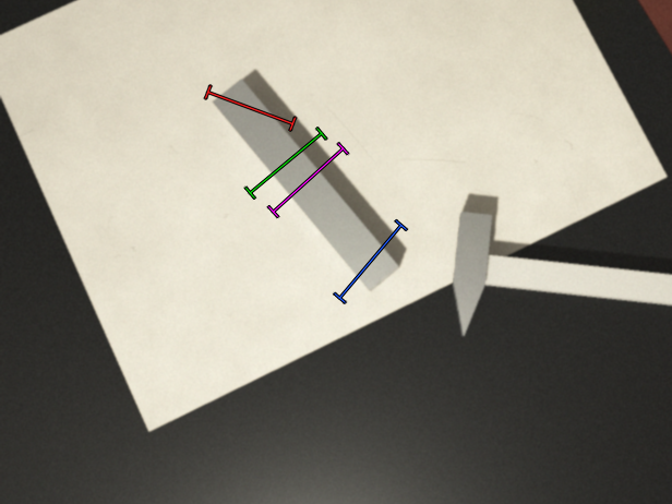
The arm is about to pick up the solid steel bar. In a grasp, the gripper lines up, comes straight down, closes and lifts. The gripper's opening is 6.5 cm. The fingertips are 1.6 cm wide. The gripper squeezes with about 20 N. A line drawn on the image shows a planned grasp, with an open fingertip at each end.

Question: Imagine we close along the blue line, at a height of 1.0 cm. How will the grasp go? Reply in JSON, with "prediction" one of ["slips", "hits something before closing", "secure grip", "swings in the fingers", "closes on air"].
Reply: {"prediction": "swings in the fingers"}
